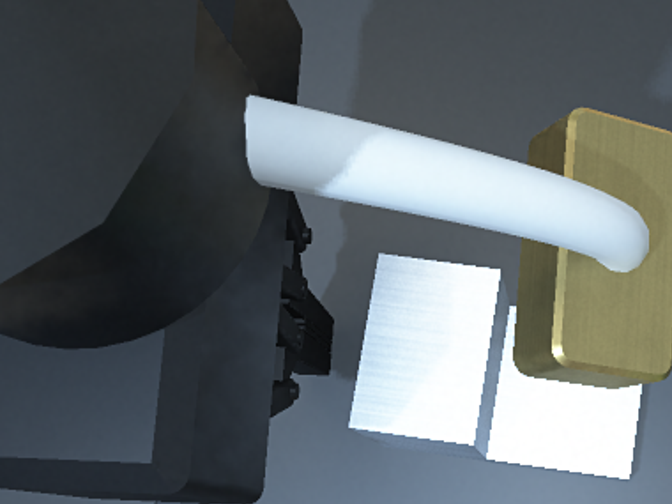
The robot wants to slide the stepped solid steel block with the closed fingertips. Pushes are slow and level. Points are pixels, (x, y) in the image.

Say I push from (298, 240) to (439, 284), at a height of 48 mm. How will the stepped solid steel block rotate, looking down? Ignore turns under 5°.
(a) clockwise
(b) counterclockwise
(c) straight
a
